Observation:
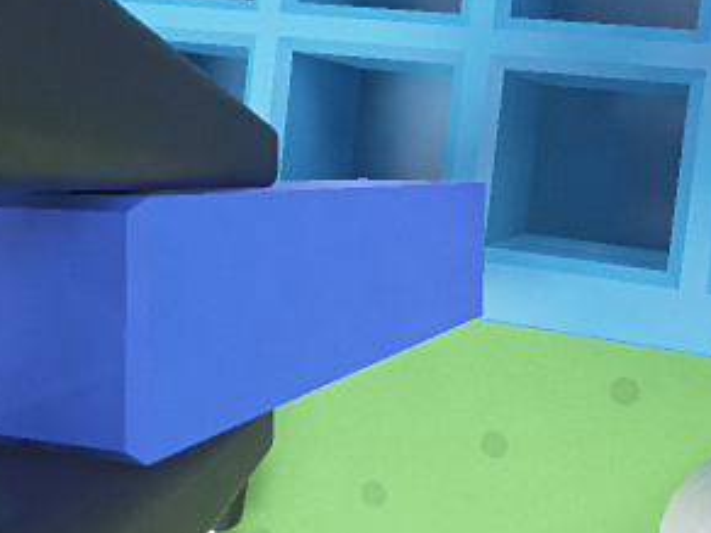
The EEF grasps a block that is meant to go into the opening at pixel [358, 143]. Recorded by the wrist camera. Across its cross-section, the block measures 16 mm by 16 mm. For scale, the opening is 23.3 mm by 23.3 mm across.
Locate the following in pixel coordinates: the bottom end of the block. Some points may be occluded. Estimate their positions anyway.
(423, 245)
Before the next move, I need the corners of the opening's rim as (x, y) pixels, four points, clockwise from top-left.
(287, 49), (451, 63), (432, 240), (270, 218)
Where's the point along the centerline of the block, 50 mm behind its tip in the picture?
(215, 286)
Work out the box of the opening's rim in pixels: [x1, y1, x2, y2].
[270, 49, 451, 240]
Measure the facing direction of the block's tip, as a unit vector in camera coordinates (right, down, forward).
[0.38, -0.02, 0.92]
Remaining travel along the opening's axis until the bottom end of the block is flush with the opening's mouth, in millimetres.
8.4 mm
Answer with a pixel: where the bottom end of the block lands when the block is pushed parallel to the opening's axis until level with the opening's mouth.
(441, 240)
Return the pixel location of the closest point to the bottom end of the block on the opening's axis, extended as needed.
(336, 141)
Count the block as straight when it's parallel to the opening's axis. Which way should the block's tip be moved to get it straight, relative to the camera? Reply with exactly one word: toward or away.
away
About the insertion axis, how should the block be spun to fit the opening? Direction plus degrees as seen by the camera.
CW 6°
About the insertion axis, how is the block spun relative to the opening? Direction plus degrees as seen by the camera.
CCW 6°
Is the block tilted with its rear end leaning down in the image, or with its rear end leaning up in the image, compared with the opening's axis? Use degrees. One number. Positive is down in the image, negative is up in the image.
0
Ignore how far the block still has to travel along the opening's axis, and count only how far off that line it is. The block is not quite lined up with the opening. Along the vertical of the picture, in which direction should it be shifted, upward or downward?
Upward
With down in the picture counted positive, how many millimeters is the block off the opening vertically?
13.8 mm
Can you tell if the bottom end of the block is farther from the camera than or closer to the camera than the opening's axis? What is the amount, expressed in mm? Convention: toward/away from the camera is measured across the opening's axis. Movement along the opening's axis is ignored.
closer, 10.5 mm
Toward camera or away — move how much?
10.5 mm away from the camera.
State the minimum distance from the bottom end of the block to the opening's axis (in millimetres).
17.3 mm
